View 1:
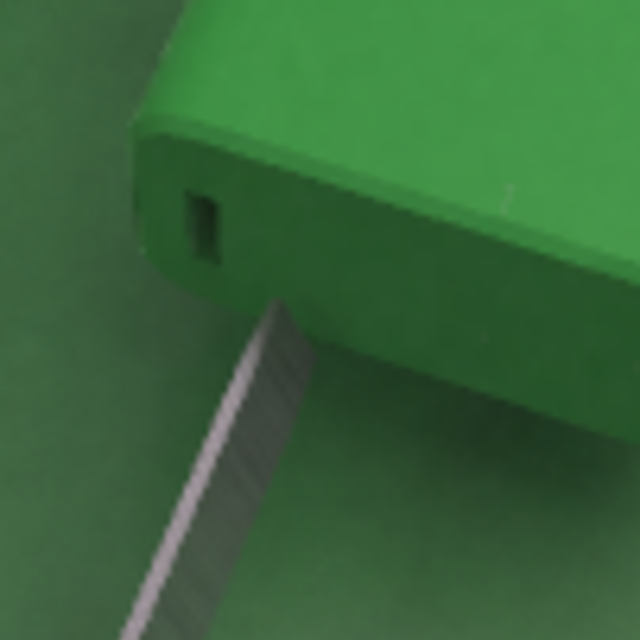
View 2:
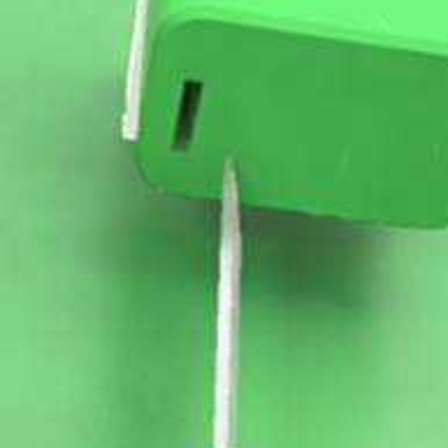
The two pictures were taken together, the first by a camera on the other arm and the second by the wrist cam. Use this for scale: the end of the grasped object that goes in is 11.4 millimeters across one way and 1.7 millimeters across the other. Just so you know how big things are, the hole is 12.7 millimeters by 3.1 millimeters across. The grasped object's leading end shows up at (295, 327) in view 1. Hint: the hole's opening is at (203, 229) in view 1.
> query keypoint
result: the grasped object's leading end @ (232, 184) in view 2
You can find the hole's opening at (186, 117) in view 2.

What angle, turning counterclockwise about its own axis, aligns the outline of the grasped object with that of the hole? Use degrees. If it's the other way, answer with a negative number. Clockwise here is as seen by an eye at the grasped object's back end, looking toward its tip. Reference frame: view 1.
-18

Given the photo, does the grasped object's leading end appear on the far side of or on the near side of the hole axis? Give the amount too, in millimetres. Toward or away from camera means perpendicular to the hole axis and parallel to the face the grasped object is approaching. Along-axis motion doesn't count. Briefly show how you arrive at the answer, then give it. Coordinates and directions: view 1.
View 1: tip at (295, 327), hole at (203, 229)
View 2: tip at (232, 184), hole at (186, 117)
Let g be the gap along the axis, d the offset away from view 1's camera, and s the offset to the right in view 1
s ≈ 11.3 mm
In view 1 it looks 4.8 mm out along the axis: 0.91 g + 0.42 d - 0.01 s = 4.8
In view 2 it looks 10.2 mm out along the axis: 0.55 g + 0.79 d + 0.28 s = 10.2
Solving: g = 1.9 mm, d = 7.6 mm
So: far side, 7.6 mm

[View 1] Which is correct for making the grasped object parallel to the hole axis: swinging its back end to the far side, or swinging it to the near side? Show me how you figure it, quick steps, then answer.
If it were straight, the grasped object would be seen about 66° from end-on
It's seen about 67° from end-on
Its back end leans 67 - 66 = 1° to the far side, so its tip points to the near side
So: near side

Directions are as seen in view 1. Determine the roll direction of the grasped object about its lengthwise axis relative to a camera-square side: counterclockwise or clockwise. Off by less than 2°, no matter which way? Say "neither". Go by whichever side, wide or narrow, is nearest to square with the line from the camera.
counterclockwise
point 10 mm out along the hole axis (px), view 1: (162, 322)
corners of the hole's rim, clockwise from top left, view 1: (184, 190), (216, 201), (220, 266), (190, 256)
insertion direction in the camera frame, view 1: [0.35, -0.80, 0.48]
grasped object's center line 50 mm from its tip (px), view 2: (226, 408)
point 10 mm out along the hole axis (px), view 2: (185, 155)
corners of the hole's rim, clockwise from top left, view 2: (184, 79), (203, 82), (189, 152), (171, 150)
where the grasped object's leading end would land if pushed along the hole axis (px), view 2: (232, 177)
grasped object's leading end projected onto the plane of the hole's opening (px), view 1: (302, 310)

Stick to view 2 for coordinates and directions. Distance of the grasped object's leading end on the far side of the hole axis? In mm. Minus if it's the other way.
11.3

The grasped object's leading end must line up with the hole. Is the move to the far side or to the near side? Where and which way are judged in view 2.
near side

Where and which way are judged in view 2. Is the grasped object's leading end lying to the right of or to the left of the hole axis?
right
